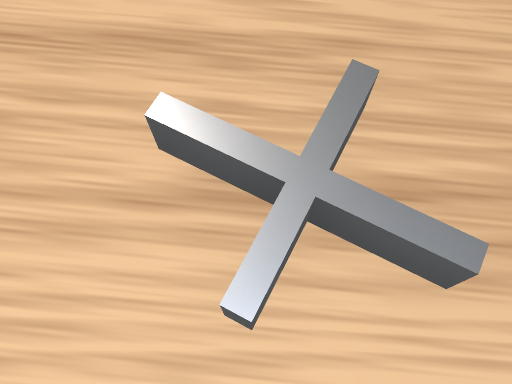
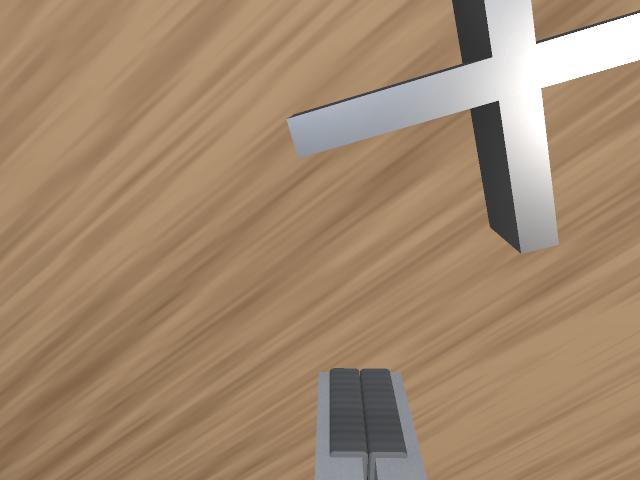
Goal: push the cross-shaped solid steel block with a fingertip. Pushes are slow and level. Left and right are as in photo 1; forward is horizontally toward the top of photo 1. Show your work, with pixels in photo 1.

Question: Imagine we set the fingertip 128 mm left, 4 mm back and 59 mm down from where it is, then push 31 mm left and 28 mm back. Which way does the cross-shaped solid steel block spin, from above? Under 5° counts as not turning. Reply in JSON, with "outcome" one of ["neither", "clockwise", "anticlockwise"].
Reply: Center of mass: (303, 190)
Path: (264, 132) to (201, 181)
Looking along the push, its line passes 38 mm right of the center of mass.
Pushing on the right turns it counterclockwise.
Answer: {"outcome": "anticlockwise"}
